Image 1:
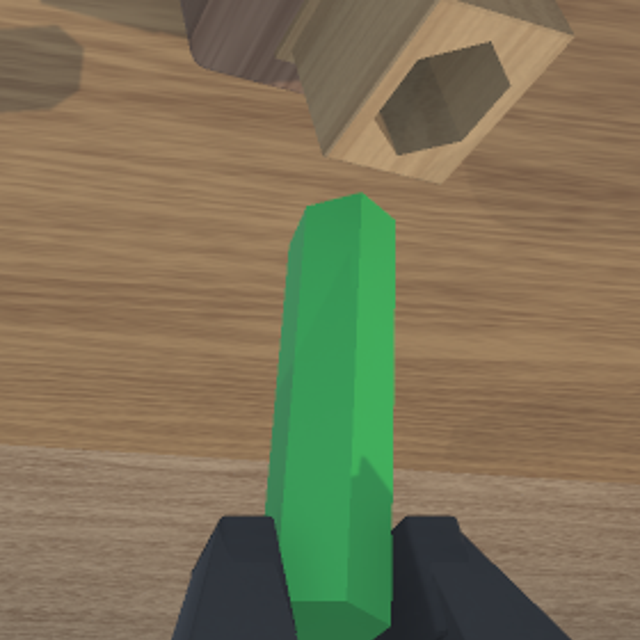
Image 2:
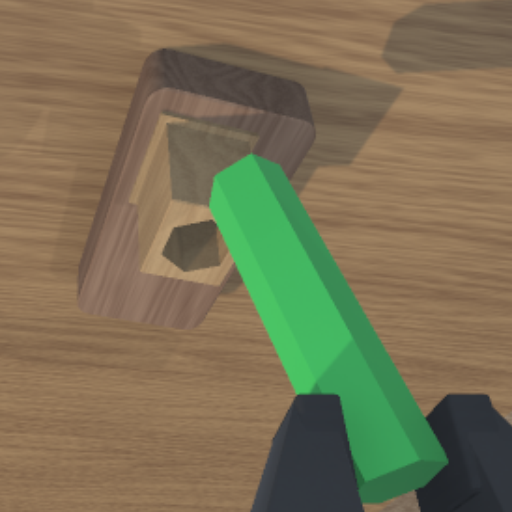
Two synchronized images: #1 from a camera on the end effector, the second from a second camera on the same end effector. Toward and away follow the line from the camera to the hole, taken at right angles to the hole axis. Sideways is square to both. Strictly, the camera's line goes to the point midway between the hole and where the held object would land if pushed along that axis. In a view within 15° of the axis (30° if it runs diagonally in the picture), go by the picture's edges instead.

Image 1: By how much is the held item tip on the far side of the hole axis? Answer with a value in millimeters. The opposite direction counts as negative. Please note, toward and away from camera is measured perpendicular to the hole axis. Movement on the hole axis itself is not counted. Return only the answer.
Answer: +13
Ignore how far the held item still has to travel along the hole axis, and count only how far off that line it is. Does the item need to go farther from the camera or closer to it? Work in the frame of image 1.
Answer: Closer to the camera, by 13 mm.
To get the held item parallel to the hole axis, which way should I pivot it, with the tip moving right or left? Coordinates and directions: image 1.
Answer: left
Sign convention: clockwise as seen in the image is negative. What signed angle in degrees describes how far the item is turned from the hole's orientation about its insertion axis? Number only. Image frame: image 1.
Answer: 14.0
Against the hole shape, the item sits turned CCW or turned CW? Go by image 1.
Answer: CCW
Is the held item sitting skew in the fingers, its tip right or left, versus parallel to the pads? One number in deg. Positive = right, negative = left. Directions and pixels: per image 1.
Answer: +13.4
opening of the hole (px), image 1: [440, 102]
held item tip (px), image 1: [340, 233]
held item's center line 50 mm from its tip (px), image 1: [328, 465]
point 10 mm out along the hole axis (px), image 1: [458, 145]
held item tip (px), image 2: [243, 186]
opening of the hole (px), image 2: [197, 247]
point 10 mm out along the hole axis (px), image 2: [200, 276]
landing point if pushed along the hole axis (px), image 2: [242, 176]
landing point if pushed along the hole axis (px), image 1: [336, 219]
